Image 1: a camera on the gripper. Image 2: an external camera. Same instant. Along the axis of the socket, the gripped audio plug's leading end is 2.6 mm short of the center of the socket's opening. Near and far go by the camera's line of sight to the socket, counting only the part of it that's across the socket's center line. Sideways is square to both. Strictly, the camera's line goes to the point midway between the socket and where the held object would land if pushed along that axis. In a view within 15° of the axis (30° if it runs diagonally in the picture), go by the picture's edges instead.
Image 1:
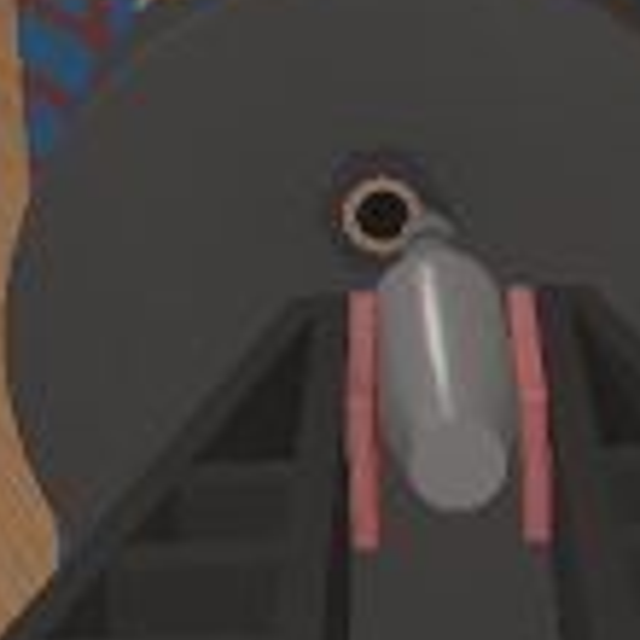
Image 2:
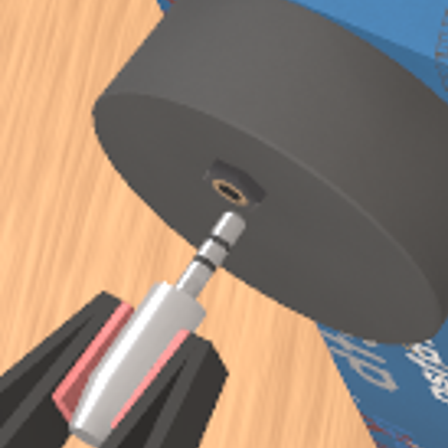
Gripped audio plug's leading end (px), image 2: x=236, y=216
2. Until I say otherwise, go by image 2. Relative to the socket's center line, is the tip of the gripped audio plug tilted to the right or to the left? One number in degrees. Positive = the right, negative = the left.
-2.2
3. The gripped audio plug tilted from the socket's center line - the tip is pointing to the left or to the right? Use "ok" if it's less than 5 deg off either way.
ok
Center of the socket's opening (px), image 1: x=382, y=215
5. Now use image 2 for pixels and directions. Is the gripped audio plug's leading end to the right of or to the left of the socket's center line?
Right
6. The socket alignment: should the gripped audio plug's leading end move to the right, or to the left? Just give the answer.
Left
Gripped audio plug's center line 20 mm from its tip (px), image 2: x=154, y=336
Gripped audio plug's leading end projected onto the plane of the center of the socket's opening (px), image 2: x=248, y=201
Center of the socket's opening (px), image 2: x=229, y=192
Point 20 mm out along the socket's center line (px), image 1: x=379, y=326
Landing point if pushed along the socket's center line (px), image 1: x=424, y=219
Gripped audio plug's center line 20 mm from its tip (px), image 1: x=441, y=348
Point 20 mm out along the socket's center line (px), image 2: x=142, y=308
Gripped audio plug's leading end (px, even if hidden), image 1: x=425, y=232
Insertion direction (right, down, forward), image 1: [-0.02, -0.21, 0.98]
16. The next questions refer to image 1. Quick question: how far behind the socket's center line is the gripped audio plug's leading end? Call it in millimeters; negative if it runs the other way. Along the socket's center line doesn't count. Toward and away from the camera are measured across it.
0.3
